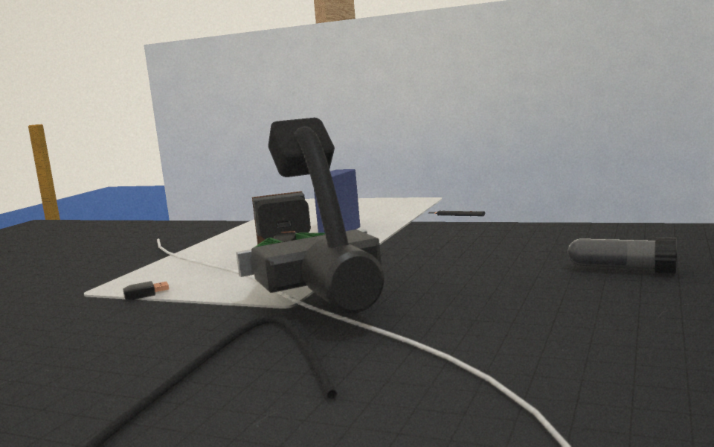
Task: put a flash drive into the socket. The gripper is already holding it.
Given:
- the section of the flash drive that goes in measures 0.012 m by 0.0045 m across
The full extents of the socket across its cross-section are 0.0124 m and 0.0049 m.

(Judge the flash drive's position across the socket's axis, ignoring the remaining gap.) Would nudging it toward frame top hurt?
No
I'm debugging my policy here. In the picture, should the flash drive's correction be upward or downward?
Upward
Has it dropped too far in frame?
Yes
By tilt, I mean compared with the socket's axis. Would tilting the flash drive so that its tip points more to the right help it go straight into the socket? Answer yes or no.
no
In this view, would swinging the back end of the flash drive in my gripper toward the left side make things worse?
Yes
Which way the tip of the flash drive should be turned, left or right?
It should be turned to the left.
